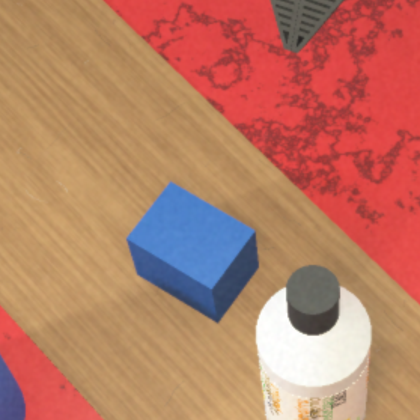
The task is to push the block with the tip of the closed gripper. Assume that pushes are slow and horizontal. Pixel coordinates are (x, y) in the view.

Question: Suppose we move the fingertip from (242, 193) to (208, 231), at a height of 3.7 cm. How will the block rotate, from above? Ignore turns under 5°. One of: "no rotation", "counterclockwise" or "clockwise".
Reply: no rotation
